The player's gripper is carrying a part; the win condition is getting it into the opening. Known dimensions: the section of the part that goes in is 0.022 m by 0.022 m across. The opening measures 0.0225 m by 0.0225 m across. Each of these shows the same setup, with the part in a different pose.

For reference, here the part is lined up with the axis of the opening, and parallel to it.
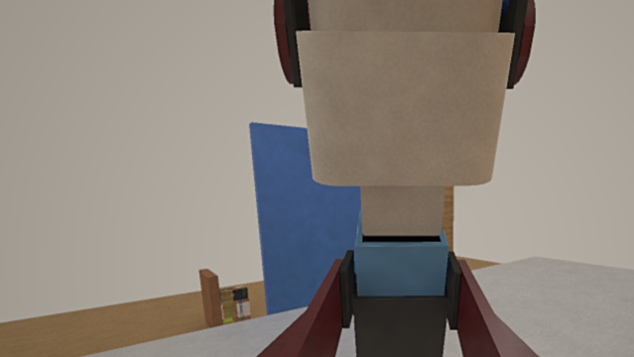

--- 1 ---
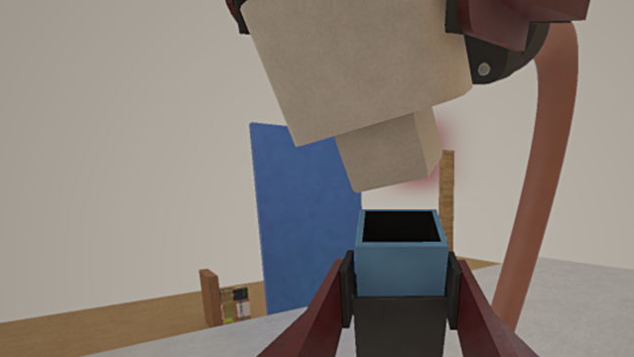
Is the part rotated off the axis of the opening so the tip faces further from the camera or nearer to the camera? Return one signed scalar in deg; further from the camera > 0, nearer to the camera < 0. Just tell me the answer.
-5
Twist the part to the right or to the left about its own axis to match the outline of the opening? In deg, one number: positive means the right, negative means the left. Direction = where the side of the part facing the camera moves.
18
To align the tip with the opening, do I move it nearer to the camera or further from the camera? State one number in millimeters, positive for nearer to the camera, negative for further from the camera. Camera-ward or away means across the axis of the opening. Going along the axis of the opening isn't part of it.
2.8

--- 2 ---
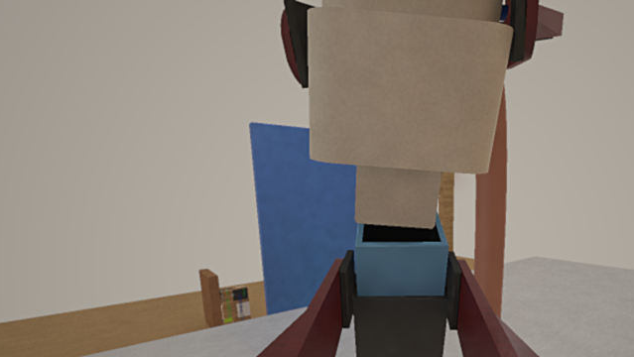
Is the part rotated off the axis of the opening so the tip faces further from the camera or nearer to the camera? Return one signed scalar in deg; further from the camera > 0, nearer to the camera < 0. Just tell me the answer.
-8
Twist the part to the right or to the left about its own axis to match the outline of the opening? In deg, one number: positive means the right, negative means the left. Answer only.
2
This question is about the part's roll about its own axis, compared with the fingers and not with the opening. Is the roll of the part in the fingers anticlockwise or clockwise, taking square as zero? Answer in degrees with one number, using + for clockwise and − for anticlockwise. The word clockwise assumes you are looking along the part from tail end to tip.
-13
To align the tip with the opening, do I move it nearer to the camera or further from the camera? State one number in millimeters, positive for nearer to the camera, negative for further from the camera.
-0.2

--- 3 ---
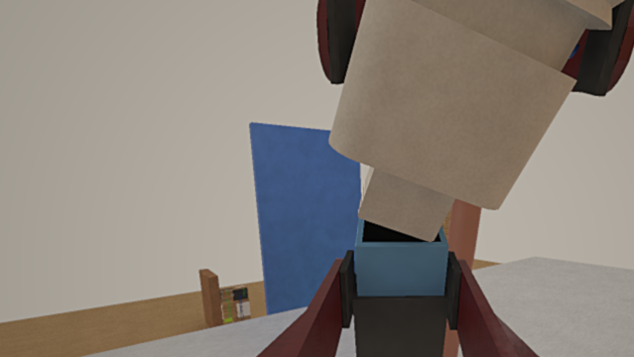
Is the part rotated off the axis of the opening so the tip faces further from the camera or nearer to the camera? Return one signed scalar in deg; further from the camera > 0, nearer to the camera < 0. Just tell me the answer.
3
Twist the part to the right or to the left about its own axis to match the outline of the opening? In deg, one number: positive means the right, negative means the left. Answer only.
1
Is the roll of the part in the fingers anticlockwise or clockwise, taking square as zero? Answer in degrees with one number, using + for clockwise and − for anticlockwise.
-9
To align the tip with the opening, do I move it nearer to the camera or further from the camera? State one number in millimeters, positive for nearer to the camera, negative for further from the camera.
-1.9

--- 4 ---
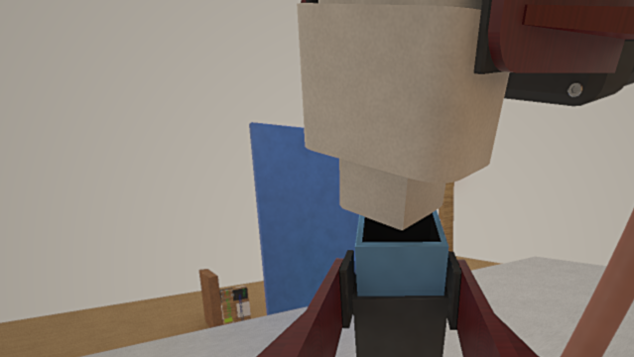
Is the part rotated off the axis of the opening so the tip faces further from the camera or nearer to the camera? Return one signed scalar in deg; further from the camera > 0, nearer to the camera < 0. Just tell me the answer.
0
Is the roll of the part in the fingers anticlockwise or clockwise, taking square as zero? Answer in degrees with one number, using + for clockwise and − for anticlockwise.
-7
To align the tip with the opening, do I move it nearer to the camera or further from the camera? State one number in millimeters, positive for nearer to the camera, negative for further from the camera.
-0.4

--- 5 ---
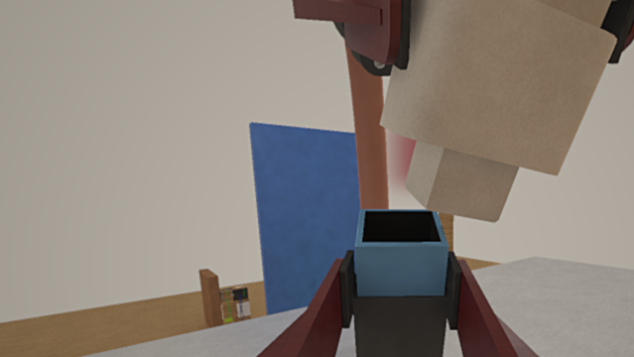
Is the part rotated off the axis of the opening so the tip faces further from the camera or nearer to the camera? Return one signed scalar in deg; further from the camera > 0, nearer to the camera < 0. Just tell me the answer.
-9
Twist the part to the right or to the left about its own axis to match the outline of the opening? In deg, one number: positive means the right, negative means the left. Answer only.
-11
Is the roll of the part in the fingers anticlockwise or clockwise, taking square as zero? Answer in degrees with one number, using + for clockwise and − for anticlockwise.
-1

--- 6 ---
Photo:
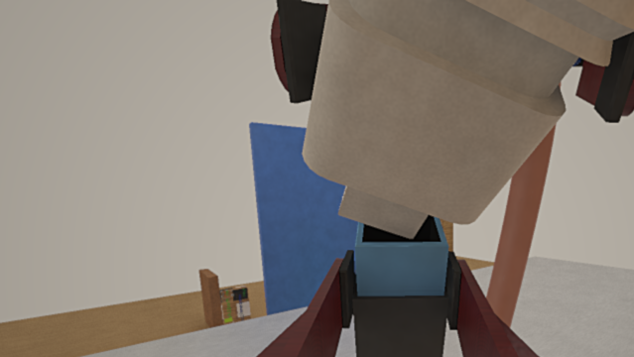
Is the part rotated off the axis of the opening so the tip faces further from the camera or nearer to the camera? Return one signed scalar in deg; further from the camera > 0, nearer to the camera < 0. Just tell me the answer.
24
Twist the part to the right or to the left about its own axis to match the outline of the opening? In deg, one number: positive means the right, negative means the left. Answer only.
4
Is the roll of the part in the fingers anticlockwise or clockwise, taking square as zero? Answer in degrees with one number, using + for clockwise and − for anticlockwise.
-13
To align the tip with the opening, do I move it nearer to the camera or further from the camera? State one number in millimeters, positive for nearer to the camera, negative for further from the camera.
0.2

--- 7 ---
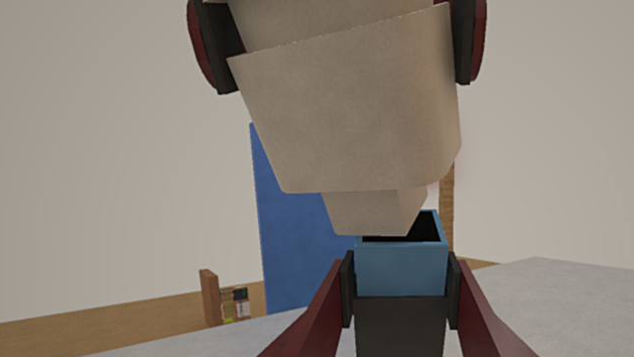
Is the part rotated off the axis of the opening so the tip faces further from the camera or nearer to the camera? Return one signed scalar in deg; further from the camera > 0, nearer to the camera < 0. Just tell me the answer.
4
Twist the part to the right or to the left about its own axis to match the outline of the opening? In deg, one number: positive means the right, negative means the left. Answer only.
22
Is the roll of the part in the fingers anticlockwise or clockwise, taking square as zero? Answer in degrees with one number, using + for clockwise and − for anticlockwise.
21
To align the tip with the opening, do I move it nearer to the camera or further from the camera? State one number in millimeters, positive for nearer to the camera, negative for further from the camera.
-1.3
